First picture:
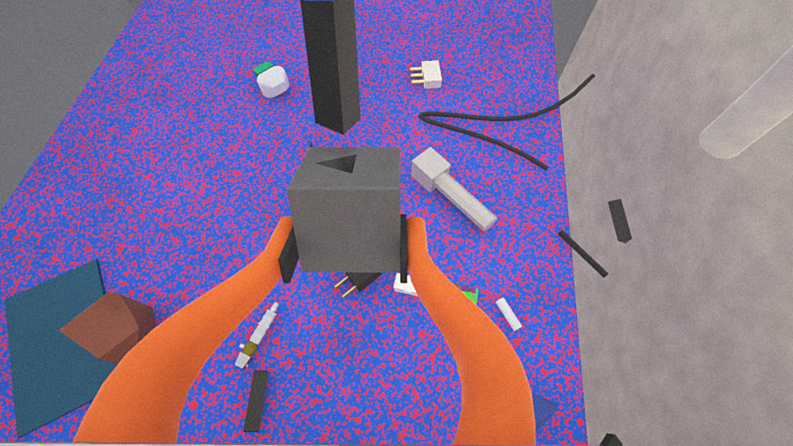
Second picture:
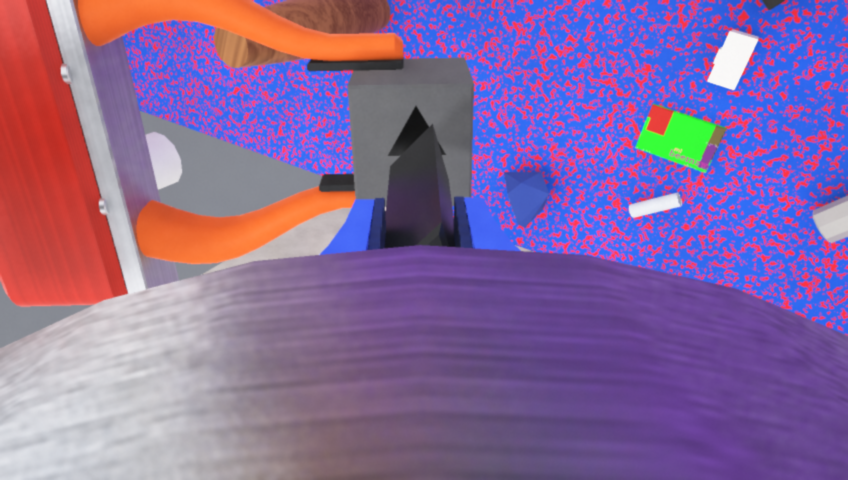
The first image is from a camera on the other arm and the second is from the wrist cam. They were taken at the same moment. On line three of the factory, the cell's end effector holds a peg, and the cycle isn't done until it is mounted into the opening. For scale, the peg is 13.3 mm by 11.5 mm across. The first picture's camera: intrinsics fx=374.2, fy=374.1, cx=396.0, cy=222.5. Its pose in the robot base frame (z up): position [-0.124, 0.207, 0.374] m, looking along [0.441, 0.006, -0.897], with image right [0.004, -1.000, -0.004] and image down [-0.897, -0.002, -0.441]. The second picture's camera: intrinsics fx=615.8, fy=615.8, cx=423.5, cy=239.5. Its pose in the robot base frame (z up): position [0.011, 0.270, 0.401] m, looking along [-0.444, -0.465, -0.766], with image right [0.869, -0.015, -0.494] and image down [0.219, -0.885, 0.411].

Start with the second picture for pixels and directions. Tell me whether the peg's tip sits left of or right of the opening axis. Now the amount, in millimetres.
right, 2 mm
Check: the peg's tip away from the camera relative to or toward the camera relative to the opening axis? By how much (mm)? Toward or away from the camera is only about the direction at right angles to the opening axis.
0 mm
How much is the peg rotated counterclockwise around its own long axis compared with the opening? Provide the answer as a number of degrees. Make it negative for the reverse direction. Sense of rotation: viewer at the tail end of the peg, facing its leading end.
-15
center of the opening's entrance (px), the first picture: [341, 163]
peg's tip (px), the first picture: [340, 127]
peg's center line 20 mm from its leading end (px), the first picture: [333, 51]
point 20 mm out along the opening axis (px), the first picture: [335, 94]
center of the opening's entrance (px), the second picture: [416, 139]
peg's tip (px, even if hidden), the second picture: [423, 155]
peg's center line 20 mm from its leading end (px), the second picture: [425, 191]
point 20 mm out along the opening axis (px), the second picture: [416, 170]
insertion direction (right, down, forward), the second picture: [-0.01, -0.46, 0.89]
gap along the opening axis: 10 mm
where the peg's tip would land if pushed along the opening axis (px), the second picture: [423, 140]
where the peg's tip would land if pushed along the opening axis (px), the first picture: [343, 161]
